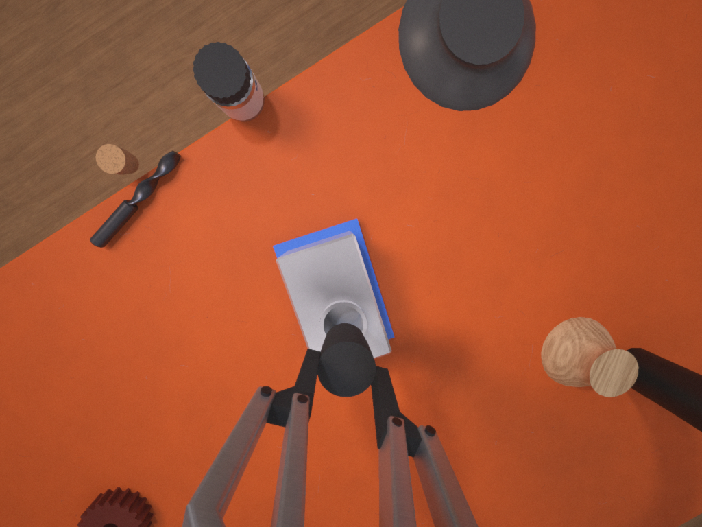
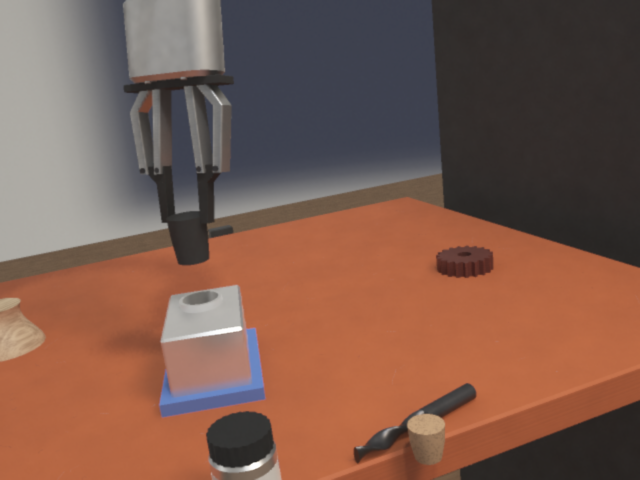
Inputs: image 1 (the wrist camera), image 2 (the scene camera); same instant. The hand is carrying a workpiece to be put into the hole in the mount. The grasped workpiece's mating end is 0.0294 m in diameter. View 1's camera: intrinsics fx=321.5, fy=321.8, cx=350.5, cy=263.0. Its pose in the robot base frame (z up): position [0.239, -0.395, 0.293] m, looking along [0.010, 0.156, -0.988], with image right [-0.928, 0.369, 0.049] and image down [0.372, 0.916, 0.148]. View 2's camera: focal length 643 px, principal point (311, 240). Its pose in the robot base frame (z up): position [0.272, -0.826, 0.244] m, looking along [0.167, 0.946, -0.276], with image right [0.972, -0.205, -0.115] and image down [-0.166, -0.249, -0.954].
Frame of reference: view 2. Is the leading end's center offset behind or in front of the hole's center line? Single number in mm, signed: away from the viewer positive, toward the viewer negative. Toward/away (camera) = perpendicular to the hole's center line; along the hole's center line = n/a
0
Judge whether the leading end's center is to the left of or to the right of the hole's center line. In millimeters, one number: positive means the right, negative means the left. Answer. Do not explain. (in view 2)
0
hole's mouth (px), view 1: (343, 325)
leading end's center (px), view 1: (344, 342)
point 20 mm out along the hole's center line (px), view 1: (344, 335)
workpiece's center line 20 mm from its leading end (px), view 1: (345, 355)
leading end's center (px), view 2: (193, 260)
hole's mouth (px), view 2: (200, 297)
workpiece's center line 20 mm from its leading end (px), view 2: (189, 236)
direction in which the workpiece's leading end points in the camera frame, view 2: [0.12, 0.95, 0.28]
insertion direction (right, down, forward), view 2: [0.12, 0.95, 0.28]
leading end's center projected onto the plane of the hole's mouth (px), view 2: (200, 297)
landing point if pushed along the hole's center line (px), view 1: (343, 325)
